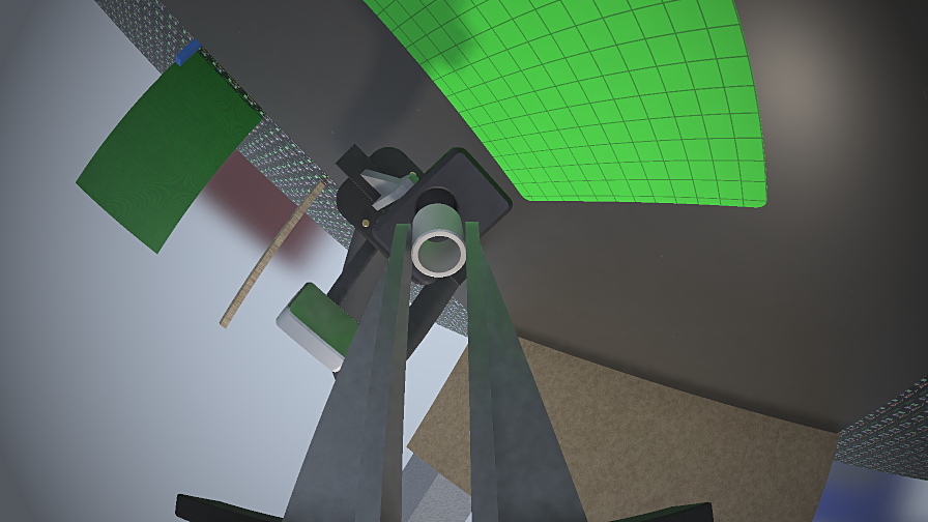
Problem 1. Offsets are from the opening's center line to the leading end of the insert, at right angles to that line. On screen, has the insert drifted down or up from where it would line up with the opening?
Down
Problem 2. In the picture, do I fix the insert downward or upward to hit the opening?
Fix it upward in the picture.
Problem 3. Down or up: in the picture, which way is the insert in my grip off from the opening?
down
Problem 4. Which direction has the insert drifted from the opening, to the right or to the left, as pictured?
It has drifted to the left.
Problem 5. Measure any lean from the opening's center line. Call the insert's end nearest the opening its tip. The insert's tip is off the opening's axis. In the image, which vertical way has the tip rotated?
Up
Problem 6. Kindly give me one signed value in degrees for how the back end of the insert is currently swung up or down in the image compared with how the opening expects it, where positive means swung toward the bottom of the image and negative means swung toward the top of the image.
+14°
